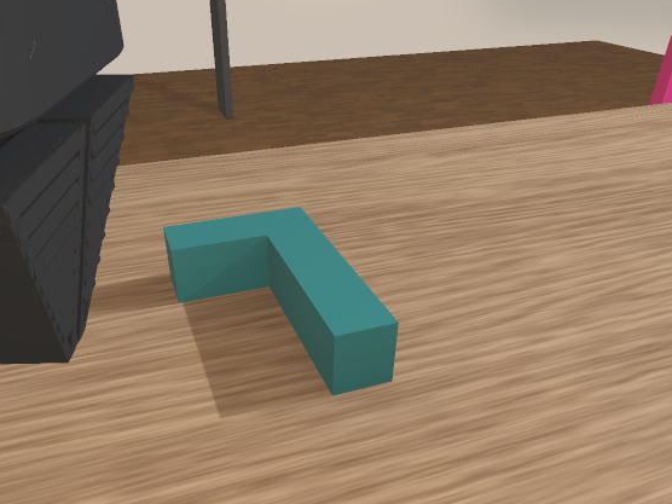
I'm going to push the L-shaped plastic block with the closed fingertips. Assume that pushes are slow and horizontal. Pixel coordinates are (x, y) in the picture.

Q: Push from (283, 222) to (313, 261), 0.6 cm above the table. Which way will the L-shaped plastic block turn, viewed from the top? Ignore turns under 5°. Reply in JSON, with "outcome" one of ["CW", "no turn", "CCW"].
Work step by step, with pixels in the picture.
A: In the picture, it goes mostly down.
The center of mass is at (284, 278). Projected to the push's height, it's at (284, 290).
The push's line passes right of the center of mass.
Pushing down, right of the center of mass, turns it clockwise.
Answer: {"outcome": "CW"}
